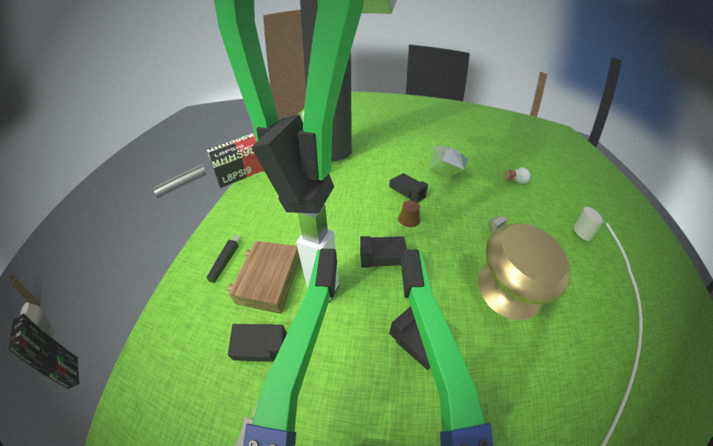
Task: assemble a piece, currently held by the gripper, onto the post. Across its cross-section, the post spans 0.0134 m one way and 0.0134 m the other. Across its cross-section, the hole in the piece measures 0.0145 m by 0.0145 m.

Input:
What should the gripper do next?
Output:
Tilt the piece's rear end 15.8° right, pivoting on its leading end. Roll it 2.7° clockwise, as seen from its rear end. Shift the piece 15.4 mm to the far side. Then slide it straight on.
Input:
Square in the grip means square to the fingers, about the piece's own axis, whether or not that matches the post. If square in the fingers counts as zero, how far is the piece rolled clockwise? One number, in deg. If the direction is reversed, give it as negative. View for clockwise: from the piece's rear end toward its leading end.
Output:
-3.7
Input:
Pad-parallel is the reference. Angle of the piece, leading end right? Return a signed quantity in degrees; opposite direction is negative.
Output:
13.5
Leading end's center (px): (310, 199)
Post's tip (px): (311, 208)
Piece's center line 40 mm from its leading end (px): (279, 137)
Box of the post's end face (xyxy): [297, 200, 325, 217]
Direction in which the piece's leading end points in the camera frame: [0.27, 0.70, 0.66]
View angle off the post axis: 51.9°
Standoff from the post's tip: 19.0 mm
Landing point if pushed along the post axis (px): (313, 224)
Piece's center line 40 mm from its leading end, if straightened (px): (302, 131)
